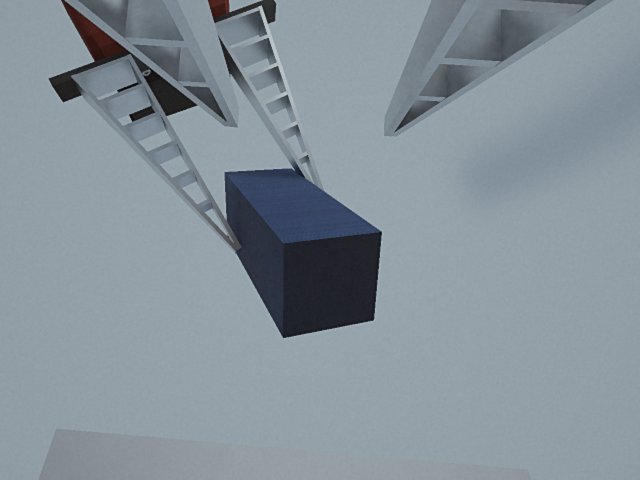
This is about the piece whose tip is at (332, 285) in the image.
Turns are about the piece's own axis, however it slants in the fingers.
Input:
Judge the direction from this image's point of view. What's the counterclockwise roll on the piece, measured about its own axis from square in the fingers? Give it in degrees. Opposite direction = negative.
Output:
-21.0
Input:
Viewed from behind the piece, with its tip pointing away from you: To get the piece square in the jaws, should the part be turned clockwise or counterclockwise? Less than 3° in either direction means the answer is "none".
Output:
Clockwise
